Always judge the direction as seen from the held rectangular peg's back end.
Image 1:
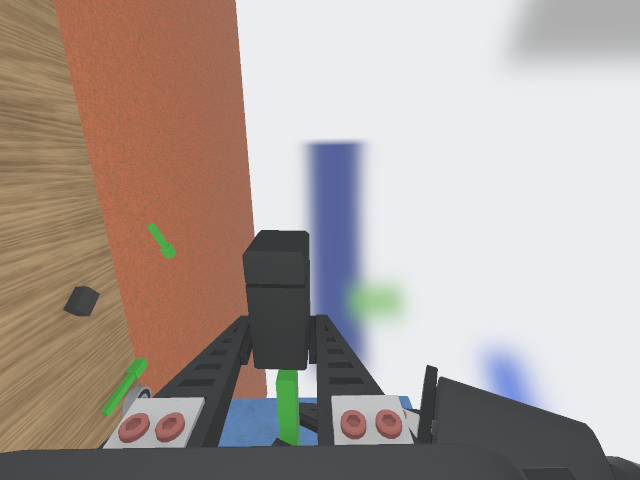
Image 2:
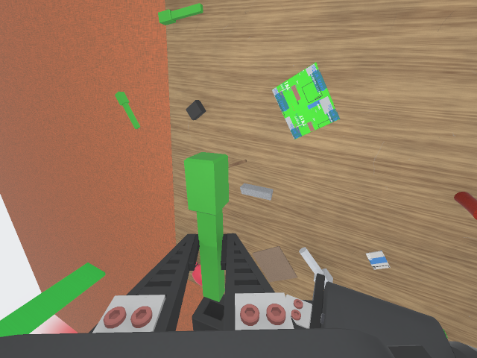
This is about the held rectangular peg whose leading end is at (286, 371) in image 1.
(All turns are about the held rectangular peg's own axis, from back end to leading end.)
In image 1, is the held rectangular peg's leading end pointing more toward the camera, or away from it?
Toward
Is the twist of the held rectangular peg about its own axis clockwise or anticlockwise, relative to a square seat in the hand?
Clockwise
